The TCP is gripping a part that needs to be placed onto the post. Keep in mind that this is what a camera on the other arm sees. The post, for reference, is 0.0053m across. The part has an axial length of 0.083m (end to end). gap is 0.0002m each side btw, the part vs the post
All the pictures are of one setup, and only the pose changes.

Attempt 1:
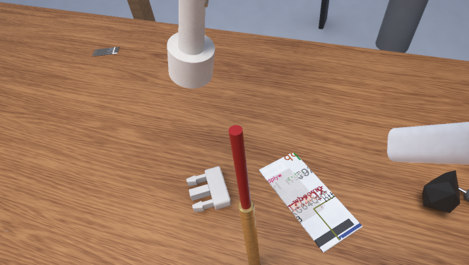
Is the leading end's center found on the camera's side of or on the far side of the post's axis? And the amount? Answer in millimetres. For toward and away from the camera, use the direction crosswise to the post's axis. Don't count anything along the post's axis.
22.2 mm to the far side
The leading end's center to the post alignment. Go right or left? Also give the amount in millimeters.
12.3 mm right
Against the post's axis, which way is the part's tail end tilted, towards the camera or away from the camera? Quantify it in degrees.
10 degrees towards
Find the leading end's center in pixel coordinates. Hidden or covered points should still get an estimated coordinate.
(190, 73)
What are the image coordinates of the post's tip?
(235, 130)

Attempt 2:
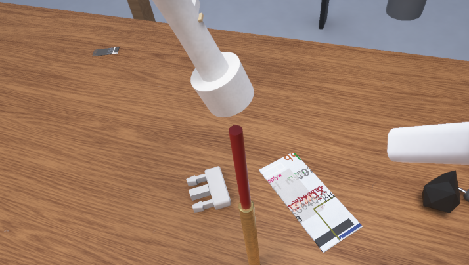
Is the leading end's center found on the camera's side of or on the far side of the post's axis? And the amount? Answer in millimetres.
0.0 mm
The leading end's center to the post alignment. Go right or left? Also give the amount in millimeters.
0.0 mm
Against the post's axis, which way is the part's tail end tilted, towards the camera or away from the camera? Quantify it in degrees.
2 degrees towards
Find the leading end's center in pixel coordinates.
(231, 98)
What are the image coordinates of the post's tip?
(235, 130)

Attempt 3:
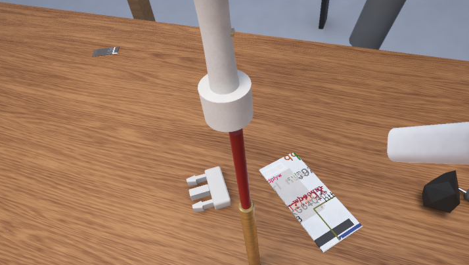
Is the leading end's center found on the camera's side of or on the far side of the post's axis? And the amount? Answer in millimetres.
3.5 mm to the camera's side
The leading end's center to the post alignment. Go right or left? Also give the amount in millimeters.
1.4 mm right
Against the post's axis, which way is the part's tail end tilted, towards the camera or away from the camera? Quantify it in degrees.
0 degrees
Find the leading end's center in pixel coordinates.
(229, 114)
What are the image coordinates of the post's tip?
(235, 130)

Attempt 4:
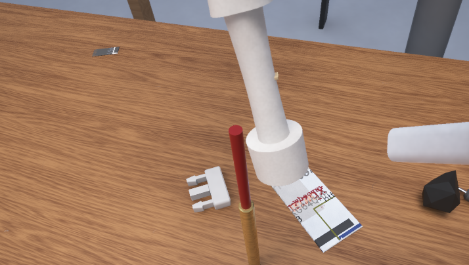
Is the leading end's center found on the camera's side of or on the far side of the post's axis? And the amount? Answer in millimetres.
23.7 mm to the camera's side
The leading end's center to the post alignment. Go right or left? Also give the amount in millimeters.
14.8 mm left
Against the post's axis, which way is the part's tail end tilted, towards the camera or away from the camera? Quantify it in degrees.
15 degrees away
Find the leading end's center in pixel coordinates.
(282, 168)
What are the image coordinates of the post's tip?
(235, 130)

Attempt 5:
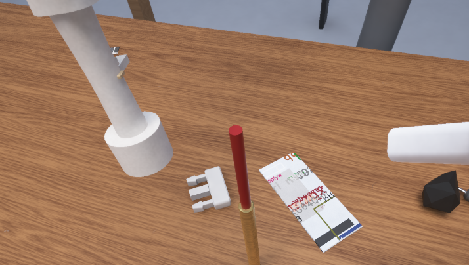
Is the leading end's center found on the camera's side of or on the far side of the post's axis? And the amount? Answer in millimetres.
8.6 mm to the camera's side
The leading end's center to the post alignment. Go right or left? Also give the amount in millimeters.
31.3 mm right
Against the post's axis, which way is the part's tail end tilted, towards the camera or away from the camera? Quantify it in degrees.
8 degrees away
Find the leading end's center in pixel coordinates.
(148, 158)
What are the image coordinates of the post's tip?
(235, 130)

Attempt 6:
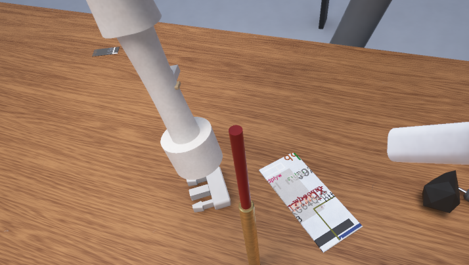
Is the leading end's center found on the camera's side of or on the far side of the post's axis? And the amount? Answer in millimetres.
12.6 mm to the camera's side
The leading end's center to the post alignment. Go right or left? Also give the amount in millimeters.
14.8 mm right
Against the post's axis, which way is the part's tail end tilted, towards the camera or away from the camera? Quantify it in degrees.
7 degrees away
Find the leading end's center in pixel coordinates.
(199, 161)
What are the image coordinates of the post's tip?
(235, 130)
